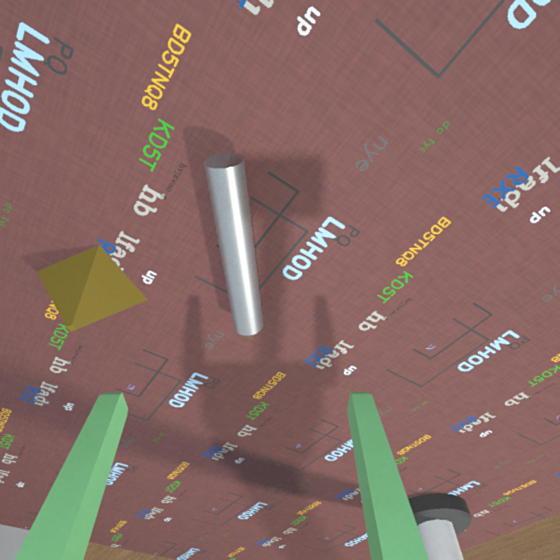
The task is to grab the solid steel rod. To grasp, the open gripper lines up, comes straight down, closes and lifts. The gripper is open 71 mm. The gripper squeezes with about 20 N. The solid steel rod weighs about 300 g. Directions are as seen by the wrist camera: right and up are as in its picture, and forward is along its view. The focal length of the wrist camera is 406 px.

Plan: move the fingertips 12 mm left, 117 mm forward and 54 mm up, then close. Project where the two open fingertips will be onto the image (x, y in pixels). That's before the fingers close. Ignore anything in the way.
(179, 253) and (296, 254)

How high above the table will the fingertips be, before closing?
10 mm

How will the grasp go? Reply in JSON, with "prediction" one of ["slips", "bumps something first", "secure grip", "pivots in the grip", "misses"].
{"prediction": "secure grip"}

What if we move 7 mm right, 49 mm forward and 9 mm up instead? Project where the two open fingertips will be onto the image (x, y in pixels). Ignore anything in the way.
(184, 345) and (346, 345)
